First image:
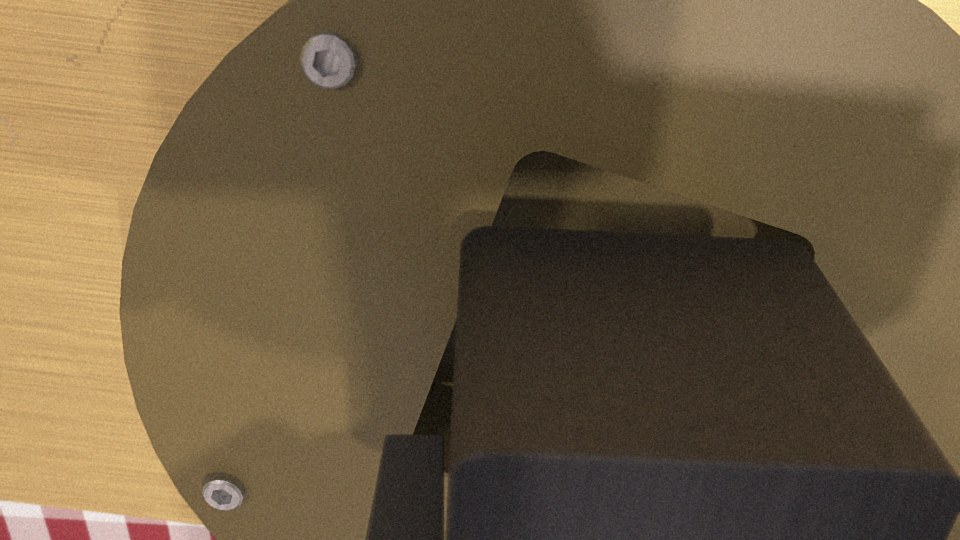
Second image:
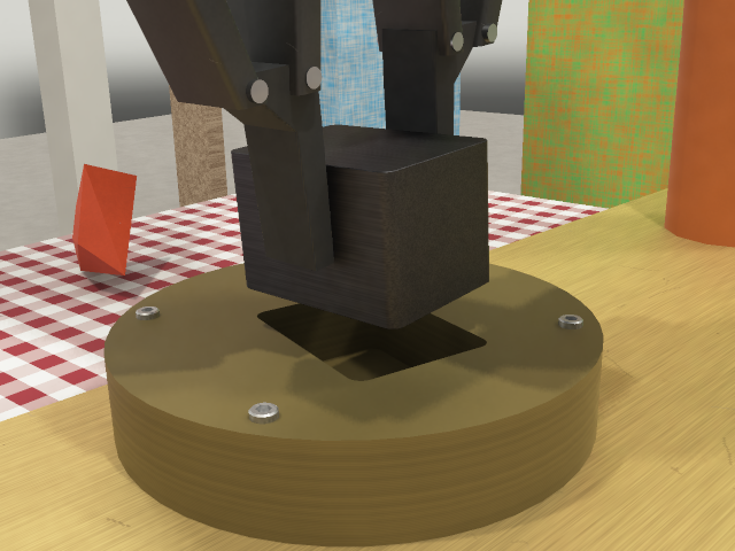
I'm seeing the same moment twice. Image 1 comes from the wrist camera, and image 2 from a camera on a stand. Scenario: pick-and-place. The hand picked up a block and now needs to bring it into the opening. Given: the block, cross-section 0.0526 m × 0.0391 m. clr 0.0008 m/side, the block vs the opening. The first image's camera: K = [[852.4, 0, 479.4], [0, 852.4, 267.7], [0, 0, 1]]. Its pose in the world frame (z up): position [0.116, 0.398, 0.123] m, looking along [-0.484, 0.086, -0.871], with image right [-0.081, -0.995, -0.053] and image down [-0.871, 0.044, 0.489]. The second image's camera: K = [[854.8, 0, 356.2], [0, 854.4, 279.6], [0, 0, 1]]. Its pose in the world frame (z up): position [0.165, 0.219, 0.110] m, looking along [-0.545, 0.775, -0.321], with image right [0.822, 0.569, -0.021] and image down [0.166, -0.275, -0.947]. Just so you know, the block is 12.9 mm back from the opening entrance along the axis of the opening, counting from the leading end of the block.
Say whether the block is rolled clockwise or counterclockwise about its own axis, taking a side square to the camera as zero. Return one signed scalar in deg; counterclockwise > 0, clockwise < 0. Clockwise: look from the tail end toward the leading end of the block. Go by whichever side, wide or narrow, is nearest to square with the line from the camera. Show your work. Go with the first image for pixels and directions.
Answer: Across its leading end, its midline runs from (453,410) to (763,423)
Square to the camera, that would run from (457,442) to (766,390)
So it's rolled about 16° clockwise
Final answer: -16
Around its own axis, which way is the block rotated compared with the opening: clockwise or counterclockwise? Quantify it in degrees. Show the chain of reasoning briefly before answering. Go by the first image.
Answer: Across its leading end, its midline runs from (453,410) to (763,423)
Matched to the opening, that would run from (460,377) to (749,454)
So it's rolled about 15° counterclockwise
Final answer: Counterclockwise, 15°
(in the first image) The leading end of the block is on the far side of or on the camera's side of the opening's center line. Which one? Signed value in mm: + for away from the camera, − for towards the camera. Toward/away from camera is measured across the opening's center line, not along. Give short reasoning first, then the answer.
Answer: The first image: leading end at (608,417), opening at (595,361)
The second image: leading end at (365,283), opening at (366,328)
Let g be the gap along the axis, d the offset away from the first image's camera, and s the offset to the right in the first image
s ≈ 0.9 mm
In the first image it looks 7.0 mm out along the axis: 0.58 g + 0.81 d - 0.01 s = 7.0
In the second image it looks 11.6 mm out along the axis: 0.93 g + 0.19 d - 0.32 s = 11.6
Solving: g = 12.9 mm, d = -0.6 mm
Final answer: -0.6
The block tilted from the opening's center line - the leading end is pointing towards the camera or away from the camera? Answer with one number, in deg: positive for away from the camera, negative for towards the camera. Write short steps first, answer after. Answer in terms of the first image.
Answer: If it were straight, the block would be seen about 39° from end-on
It's seen about 41° from end-on
Its tail end leans 41 - 39 = 2° away from the camera, so its leading end points towards the camera
Final answer: -2
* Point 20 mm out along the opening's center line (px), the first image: (606,460)
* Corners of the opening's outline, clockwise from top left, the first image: (523,142), (826,243), (651,531), (402,460)
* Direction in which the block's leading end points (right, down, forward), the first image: [0.01, -0.51, 0.86]
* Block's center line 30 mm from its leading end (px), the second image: (358,169)
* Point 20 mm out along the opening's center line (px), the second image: (365,255)
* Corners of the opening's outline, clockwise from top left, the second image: (252,314), (374,286), (493,343), (356,383)
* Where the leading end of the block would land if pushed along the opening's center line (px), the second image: (366,329)
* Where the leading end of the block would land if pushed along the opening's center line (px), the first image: (601,357)
